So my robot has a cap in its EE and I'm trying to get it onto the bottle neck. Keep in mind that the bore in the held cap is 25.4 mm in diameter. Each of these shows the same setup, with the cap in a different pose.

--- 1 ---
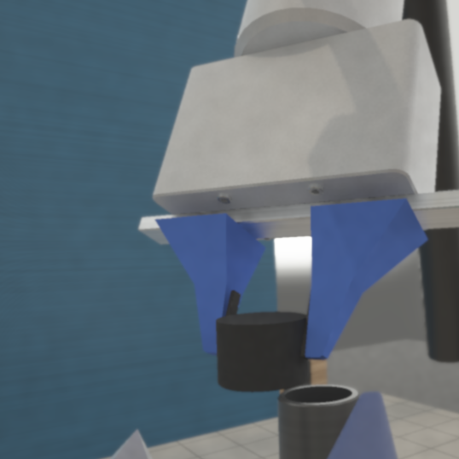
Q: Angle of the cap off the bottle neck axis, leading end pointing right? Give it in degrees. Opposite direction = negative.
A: 0
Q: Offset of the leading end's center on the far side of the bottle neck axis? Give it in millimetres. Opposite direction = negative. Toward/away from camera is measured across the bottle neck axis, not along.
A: 11.1
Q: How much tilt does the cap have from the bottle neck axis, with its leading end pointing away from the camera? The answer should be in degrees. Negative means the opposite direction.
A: 2

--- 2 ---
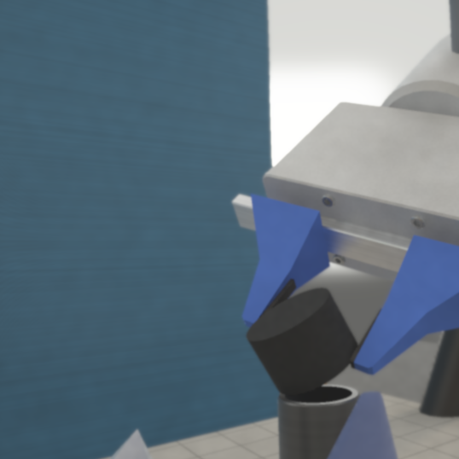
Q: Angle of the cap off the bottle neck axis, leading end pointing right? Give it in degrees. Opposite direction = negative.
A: 26
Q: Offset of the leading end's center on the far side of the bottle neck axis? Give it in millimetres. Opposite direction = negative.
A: 7.0
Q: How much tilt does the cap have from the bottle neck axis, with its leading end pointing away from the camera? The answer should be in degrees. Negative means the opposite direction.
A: 15

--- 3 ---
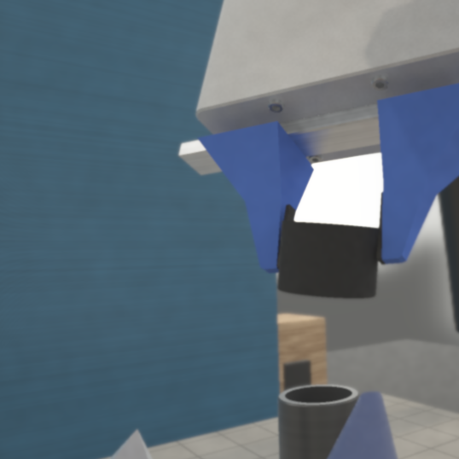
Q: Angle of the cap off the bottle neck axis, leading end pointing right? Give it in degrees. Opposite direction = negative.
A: -6
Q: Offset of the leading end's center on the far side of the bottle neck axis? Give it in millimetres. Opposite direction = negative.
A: -5.0
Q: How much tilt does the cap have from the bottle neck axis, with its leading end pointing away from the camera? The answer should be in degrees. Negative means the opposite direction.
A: 3

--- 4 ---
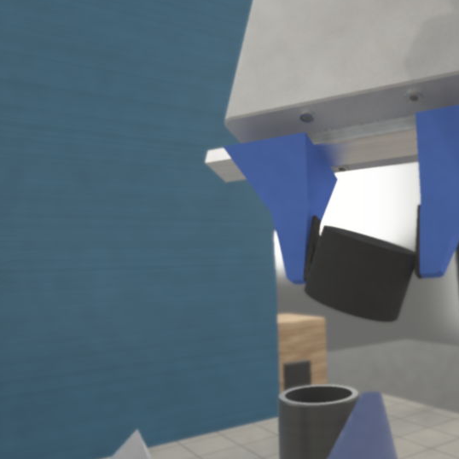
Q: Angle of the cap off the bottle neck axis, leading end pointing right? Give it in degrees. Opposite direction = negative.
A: -19
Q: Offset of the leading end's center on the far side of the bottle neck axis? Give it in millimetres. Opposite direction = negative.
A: -4.2
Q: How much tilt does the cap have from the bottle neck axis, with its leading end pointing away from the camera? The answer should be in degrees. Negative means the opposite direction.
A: 9

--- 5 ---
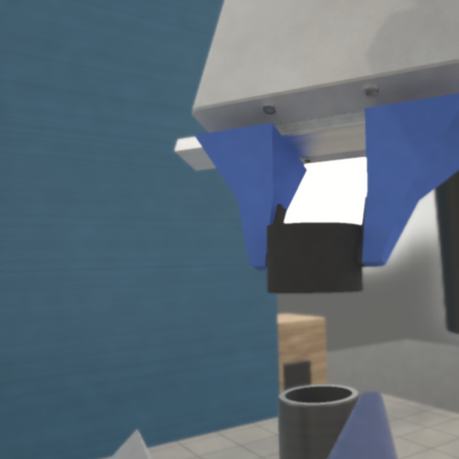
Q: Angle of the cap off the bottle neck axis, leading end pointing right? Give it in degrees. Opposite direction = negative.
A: -1
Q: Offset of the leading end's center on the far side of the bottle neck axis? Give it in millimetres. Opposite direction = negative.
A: -0.1
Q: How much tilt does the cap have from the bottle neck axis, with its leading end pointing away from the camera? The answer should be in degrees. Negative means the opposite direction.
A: -1

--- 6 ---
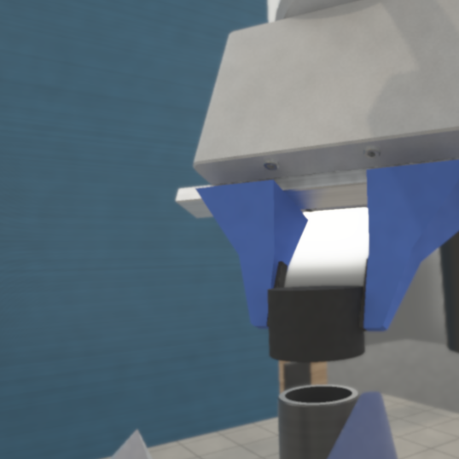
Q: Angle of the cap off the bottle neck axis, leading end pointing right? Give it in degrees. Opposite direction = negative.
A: 0
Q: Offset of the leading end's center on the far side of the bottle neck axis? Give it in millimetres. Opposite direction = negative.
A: 0.0
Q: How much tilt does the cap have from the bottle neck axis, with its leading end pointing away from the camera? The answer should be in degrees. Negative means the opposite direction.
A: 0

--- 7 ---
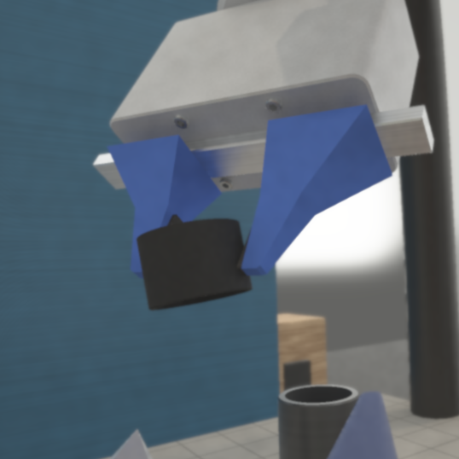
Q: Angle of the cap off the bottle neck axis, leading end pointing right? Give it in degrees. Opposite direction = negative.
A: 10
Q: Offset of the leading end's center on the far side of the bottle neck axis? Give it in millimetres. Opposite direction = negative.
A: -5.4
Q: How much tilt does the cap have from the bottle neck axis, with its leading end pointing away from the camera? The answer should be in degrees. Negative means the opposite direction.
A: -6

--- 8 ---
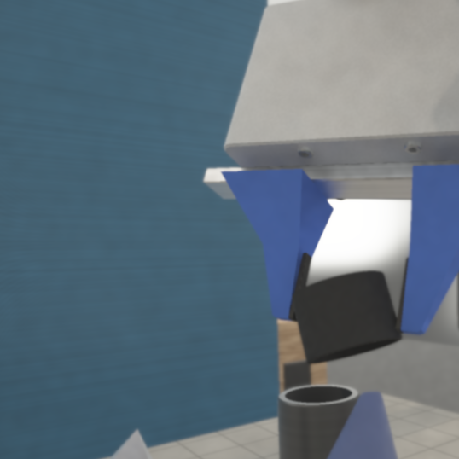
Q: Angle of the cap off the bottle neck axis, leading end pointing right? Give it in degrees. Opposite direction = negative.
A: 12
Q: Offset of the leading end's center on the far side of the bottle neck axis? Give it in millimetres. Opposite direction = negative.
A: -5.0
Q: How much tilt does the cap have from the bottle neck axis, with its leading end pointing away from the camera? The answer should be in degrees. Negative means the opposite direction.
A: -15
